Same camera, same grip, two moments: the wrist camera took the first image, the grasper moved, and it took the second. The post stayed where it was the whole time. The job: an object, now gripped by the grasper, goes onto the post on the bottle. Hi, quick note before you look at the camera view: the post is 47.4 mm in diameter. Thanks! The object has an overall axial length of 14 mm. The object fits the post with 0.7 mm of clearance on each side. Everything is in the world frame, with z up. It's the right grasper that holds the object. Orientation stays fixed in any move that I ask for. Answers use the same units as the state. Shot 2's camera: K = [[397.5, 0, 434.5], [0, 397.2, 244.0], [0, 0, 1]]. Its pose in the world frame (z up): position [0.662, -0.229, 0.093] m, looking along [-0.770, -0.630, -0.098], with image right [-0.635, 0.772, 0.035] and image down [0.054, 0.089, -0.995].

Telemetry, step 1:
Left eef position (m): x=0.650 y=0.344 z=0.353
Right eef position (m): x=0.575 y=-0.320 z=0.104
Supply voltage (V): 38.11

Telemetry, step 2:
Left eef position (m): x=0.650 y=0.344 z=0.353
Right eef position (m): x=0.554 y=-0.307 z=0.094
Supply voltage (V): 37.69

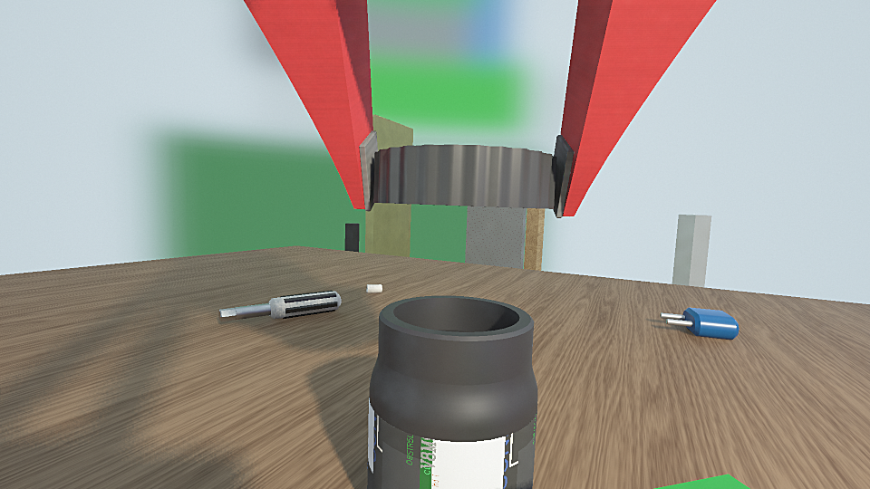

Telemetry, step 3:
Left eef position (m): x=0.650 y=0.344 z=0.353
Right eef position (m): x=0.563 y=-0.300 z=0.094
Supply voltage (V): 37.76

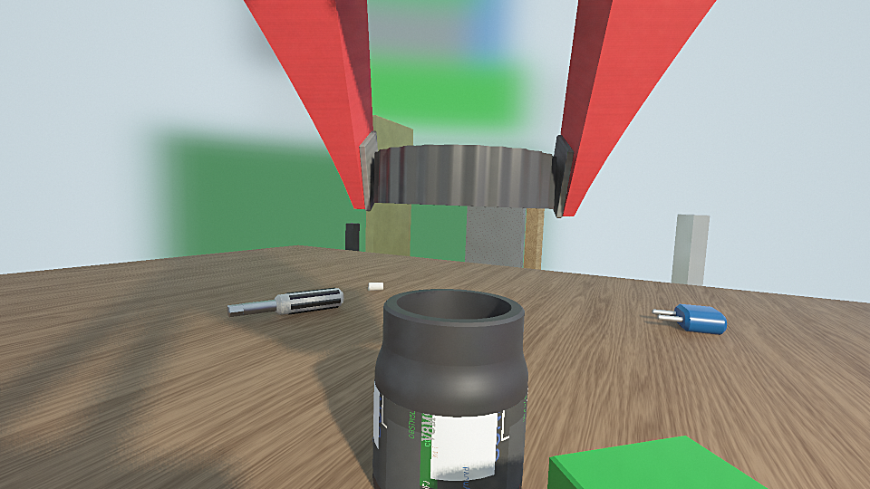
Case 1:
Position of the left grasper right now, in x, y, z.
x=0.650 y=0.344 z=0.353

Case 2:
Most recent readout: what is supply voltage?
37.76 V

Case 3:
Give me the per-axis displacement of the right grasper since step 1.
x=-0.012 y=0.020 z=-0.010

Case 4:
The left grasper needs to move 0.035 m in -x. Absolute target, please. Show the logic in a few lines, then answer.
Now at x=0.650 y=0.344 z=0.353
Move by x=-0.035 y=0.000 z=0.000
x: 0.650 - 0.035 = 0.615
y: 0.344 + 0.000 = 0.344
z: 0.353 + 0.000 = 0.353
=> x=0.615 y=0.344 z=0.353
